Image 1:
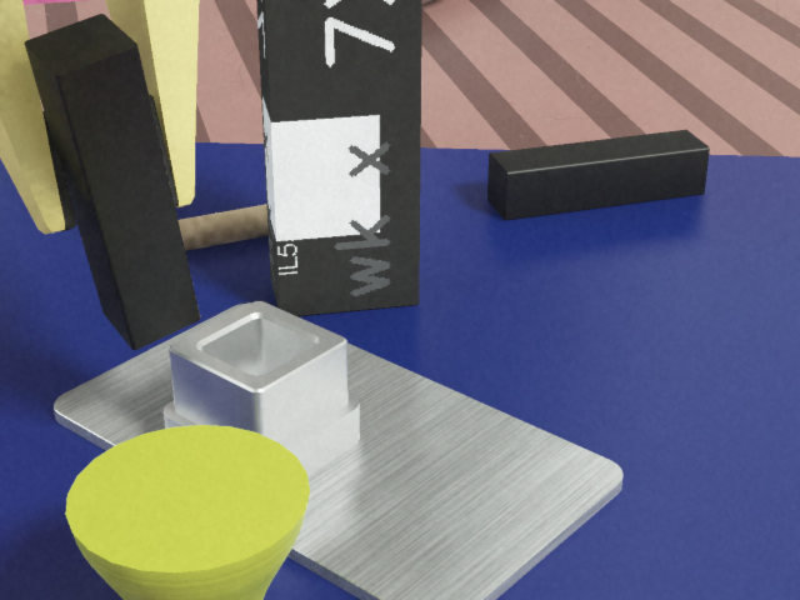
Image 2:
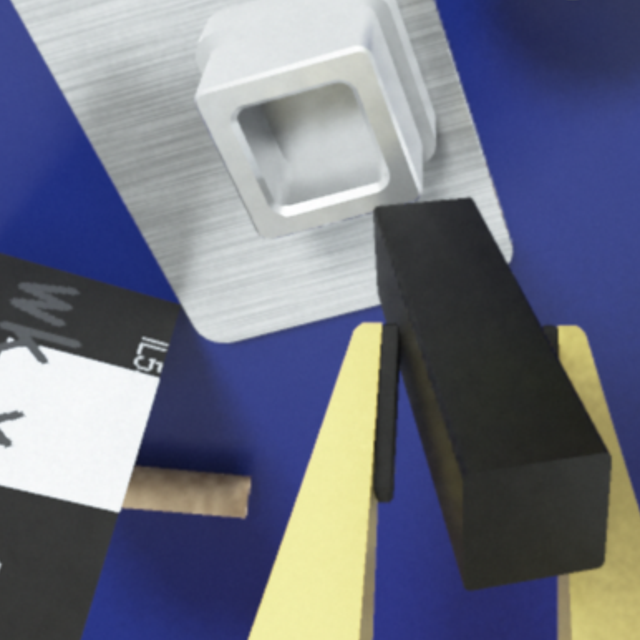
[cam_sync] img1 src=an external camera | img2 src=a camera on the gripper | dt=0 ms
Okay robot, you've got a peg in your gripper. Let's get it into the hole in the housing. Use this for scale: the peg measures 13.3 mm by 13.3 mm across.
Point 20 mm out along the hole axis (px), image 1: [252, 240]
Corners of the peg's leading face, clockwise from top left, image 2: [372, 206], [474, 196], [474, 286], [377, 297]
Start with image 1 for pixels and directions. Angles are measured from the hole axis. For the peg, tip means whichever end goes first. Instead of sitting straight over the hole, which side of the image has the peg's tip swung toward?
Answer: Right
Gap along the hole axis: 4.0 mm
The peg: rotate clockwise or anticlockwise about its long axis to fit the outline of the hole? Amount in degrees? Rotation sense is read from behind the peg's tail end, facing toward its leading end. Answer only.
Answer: 17 deg anticlockwise
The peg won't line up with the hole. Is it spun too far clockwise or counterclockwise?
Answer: It's spun 17° too far clockwise.
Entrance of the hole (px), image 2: [311, 149]
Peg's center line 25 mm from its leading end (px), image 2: [465, 347]
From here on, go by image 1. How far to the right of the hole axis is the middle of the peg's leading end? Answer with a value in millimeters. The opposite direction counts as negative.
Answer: -18.0
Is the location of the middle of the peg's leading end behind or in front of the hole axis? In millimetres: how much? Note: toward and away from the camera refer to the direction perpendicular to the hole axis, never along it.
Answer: 5.6 mm behind
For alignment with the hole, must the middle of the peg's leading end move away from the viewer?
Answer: No
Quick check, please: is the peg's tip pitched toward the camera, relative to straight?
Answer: No
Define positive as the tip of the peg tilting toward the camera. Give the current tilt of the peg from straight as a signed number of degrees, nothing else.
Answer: -11
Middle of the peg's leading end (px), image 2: [425, 247]
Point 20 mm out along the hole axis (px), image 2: [296, 237]
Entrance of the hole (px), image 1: [258, 342]
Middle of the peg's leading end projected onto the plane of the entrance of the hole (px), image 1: [153, 335]
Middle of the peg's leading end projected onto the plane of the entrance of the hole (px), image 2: [425, 230]
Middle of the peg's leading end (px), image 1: [151, 315]
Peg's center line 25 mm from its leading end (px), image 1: [121, 200]
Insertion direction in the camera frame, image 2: [-0.06, -0.57, 0.82]
